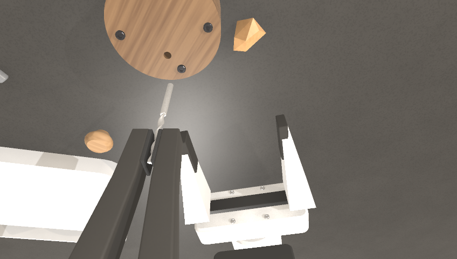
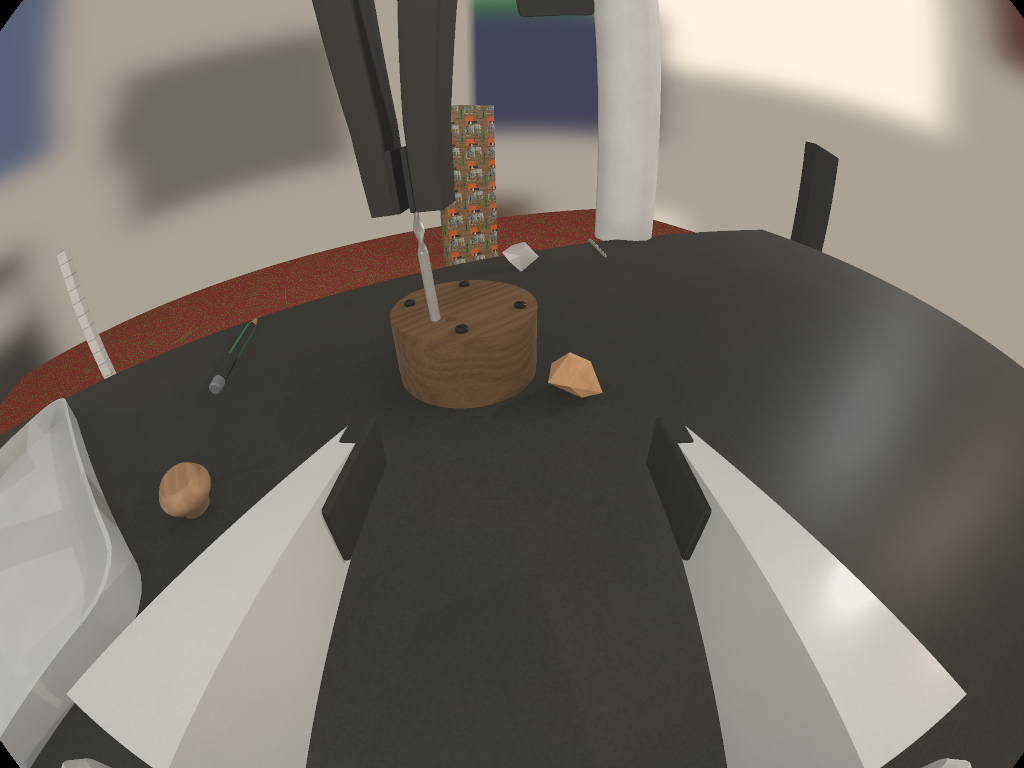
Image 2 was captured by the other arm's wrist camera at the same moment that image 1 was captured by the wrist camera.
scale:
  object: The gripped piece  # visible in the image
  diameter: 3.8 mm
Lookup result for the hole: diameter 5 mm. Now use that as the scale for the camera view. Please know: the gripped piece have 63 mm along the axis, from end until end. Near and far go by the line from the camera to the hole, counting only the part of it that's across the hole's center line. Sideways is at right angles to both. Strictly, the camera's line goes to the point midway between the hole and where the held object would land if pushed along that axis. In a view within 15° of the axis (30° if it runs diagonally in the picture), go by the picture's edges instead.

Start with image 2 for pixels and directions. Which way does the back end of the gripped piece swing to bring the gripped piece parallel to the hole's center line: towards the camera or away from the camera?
away
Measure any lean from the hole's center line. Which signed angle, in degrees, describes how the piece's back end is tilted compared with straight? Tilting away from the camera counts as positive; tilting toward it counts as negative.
-3°
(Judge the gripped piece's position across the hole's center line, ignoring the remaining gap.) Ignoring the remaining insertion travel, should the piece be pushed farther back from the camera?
Yes.
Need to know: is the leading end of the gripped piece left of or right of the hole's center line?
left
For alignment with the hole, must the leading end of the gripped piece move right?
yes
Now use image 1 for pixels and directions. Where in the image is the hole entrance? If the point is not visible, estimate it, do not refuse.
(167, 55)
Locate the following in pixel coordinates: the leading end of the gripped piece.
(170, 84)
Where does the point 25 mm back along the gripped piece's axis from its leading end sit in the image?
(164, 110)
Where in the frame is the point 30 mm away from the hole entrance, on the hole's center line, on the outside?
(160, 81)
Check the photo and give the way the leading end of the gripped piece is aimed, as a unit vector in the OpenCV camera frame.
[0.02, -0.74, 0.67]
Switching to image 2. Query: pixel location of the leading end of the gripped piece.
(435, 319)
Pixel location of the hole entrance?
(450, 319)
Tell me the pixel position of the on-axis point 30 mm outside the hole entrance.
(444, 252)
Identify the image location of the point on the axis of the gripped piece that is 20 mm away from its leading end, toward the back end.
(426, 272)
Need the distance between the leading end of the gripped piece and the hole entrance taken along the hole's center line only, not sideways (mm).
8.1 mm
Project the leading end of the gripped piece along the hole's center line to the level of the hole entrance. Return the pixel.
(438, 338)
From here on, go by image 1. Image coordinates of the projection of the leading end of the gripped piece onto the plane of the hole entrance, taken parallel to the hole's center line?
(172, 78)
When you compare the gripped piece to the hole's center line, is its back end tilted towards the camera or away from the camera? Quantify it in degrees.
away, 5°
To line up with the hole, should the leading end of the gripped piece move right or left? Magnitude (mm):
left, 6.6 mm
